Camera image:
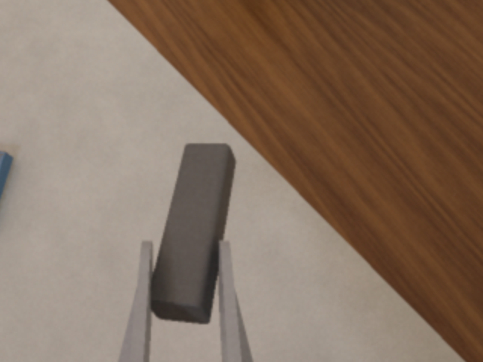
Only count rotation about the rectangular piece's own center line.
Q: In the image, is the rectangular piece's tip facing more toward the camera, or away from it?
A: away

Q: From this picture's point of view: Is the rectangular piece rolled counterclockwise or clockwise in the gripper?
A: counterclockwise

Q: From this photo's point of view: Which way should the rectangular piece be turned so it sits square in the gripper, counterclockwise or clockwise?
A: clockwise
